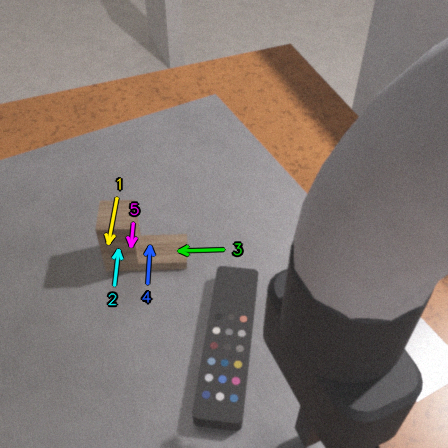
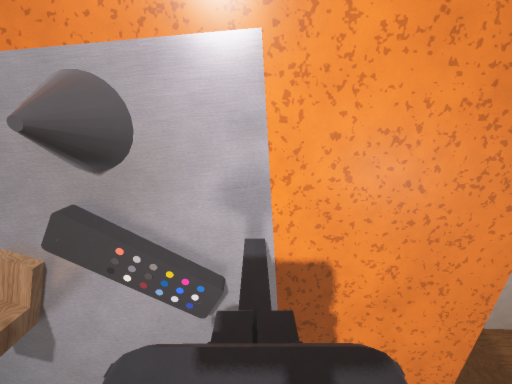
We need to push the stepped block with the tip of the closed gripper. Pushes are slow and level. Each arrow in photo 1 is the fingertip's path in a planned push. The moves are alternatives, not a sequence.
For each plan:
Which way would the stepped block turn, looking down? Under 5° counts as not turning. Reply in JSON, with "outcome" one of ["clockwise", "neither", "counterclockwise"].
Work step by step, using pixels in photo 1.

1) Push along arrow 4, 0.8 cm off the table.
Center of mass: (128, 239)
Path: (147, 283) to (150, 246)
Looking along the push, its line passes 2.0 cm right of the center of mass.
Pushing on the right turns it counterclockwise.
Answer: {"outcome": "counterclockwise"}

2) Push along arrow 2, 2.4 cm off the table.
Center of mass: (128, 239)
Path: (114, 285) to (118, 250)
Looking along the push, its line passes 1.0 cm left of the center of mass.
Pushing on the left turns it clockwise.
Answer: {"outcome": "clockwise"}
